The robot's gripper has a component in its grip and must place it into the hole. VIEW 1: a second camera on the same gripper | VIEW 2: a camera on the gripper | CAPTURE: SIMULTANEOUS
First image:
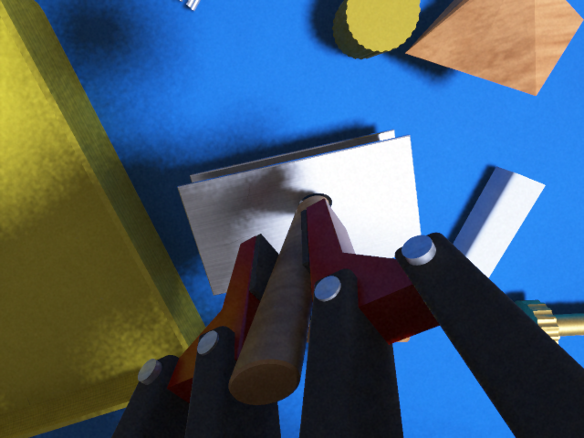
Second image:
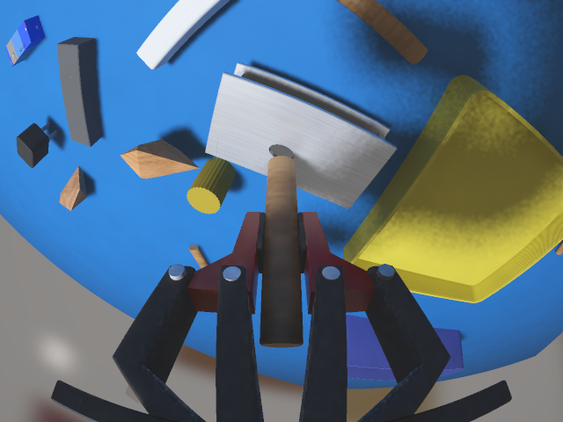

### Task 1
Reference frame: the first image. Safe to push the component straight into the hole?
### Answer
No. Tilt the component's rear end 10 degrees right, pivoting on its tip. Roll it 20 degrees clockwise, as seen from its rear end. Move the component 1.3 mm right and 1.0 mm to the far side. Then guide it straight in.
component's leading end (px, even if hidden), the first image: (312, 208)
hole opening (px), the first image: (315, 204)
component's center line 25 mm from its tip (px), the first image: (303, 240)
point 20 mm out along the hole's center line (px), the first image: (321, 224)
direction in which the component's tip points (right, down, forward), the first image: [0.14, -0.36, 0.92]
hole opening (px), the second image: (281, 152)
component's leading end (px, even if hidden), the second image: (281, 162)
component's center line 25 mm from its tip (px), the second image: (281, 205)
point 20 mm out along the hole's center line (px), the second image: (272, 180)
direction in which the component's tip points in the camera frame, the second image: [0.00, -0.76, 0.65]
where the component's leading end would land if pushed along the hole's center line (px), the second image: (283, 155)
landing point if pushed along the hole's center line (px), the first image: (311, 203)

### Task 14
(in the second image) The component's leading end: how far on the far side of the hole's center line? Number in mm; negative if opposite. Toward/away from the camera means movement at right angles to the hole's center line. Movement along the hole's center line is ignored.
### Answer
1.0

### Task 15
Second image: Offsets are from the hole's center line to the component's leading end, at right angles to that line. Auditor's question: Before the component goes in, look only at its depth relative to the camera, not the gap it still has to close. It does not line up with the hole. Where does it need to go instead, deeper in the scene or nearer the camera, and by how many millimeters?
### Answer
Nearer the camera, 1.0 mm
